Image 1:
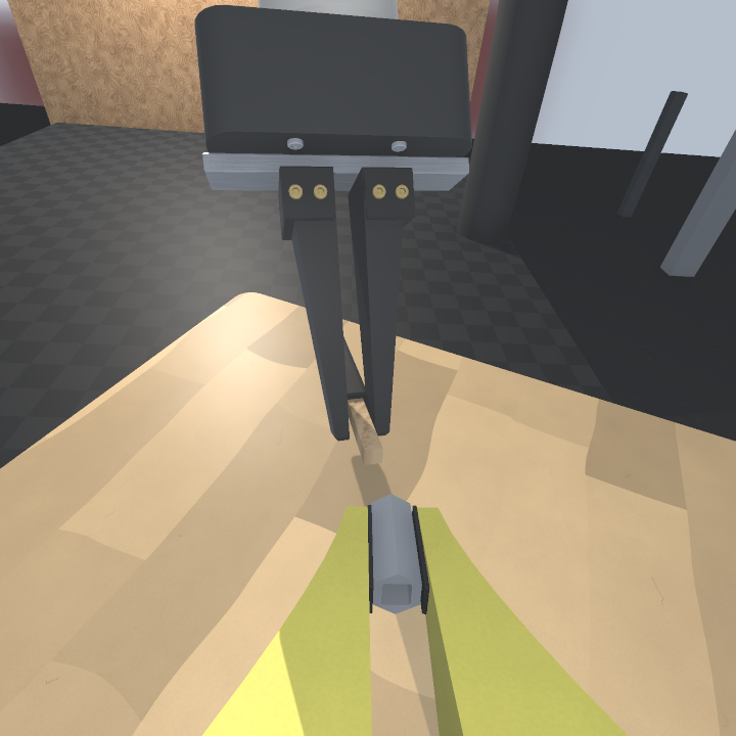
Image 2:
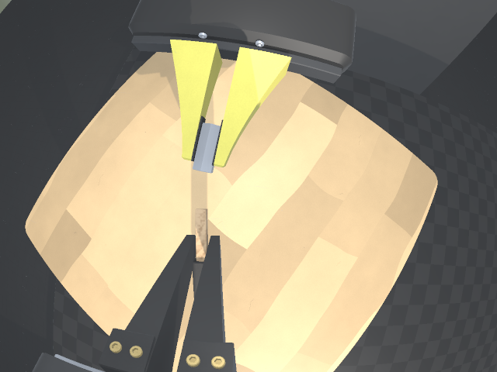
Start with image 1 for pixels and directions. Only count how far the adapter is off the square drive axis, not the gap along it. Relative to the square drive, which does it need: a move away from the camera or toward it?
toward
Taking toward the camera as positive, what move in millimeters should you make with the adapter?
1.6 mm
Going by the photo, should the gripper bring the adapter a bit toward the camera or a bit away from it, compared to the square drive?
A bit toward the camera, 1.6 mm.
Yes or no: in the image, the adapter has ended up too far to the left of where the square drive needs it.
Yes
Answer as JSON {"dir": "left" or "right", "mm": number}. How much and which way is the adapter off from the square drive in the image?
{"dir": "left", "mm": 0.8}
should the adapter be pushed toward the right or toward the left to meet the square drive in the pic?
toward the right
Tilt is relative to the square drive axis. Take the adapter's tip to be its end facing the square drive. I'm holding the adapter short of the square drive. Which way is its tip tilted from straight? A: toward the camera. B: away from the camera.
B
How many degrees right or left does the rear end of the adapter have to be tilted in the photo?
10° right.
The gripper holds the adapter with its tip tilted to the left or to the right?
The tip is tilted to the right.
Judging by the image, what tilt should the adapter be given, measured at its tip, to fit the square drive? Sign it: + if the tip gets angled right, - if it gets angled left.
-10°
